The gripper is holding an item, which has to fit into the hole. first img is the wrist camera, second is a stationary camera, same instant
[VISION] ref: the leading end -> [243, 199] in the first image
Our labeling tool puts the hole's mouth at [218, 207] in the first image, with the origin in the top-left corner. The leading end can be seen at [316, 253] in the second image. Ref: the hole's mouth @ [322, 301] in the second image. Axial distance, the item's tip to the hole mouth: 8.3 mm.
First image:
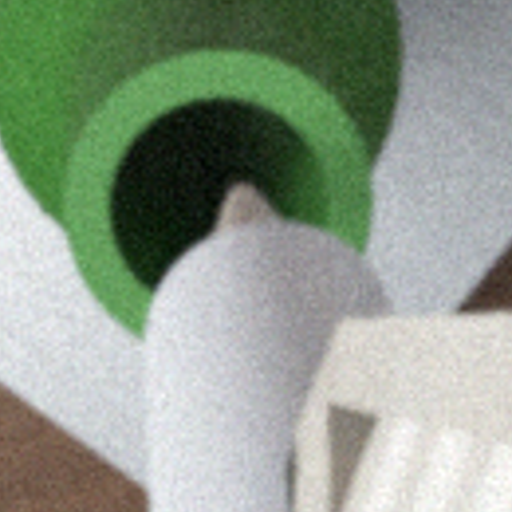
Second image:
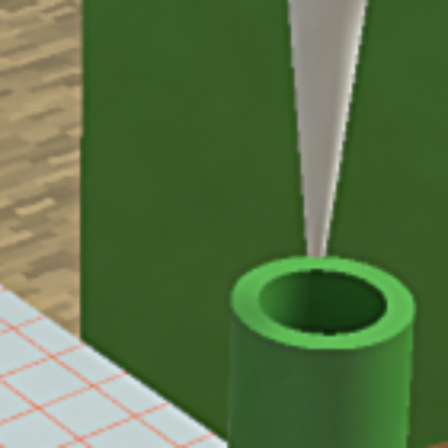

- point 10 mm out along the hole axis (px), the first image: [223, 235]
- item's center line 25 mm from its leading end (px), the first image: [258, 280]
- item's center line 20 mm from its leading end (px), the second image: [322, 109]
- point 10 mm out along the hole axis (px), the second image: [325, 232]
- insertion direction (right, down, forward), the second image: [0.01, 0.92, 0.38]
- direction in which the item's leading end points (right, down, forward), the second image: [0.01, 0.93, 0.38]
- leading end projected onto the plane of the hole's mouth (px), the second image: [313, 311]
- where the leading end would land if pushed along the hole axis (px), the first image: [238, 176]

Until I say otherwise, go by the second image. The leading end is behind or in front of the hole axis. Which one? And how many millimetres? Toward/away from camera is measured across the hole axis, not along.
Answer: in front, 2.5 mm

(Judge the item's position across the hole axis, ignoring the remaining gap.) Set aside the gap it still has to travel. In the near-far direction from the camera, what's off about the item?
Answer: It's too near the camera.

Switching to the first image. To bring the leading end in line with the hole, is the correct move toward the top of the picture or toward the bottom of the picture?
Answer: down

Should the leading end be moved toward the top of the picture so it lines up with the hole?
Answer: no
